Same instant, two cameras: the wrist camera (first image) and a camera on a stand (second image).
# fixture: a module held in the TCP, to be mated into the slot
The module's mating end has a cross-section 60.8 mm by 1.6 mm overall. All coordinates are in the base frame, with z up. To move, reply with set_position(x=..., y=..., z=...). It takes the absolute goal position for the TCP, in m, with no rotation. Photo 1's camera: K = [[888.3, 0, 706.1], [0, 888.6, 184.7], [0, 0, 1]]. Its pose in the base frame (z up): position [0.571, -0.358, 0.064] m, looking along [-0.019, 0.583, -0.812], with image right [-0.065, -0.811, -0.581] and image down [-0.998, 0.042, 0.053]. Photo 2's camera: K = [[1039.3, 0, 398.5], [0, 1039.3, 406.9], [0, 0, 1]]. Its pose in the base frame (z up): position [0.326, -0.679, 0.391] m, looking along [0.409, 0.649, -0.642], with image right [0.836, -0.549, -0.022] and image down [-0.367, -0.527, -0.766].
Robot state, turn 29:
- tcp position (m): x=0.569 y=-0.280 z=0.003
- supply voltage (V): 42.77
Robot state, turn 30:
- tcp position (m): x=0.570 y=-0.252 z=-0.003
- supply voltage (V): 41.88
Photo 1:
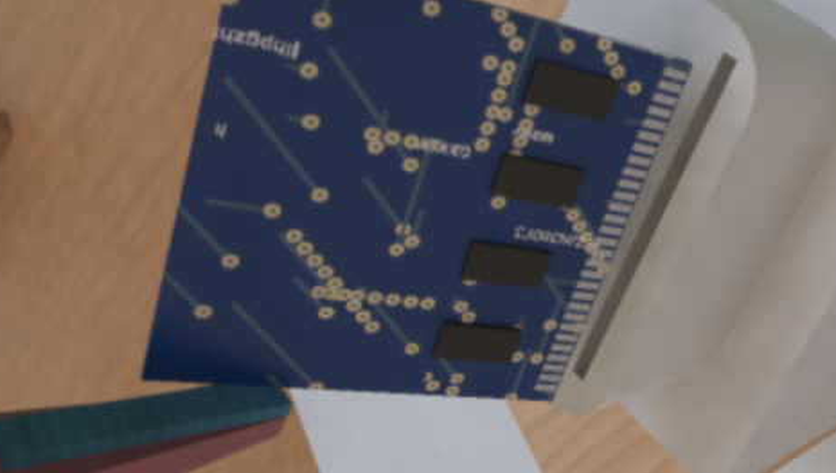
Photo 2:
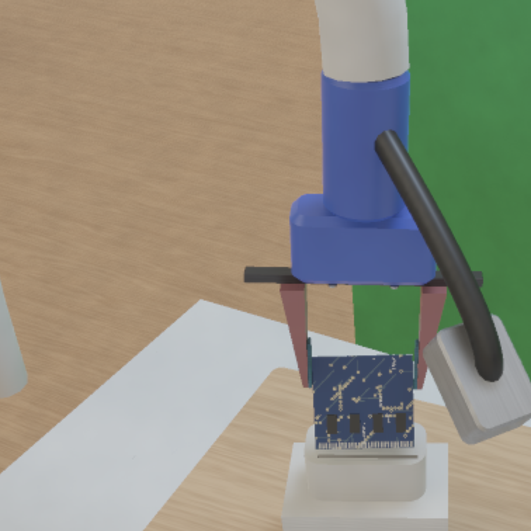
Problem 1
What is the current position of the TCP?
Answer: x=0.570 y=-0.252 z=-0.003

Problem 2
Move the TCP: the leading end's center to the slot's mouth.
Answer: set_position(x=0.572, y=-0.252, z=-0.011)
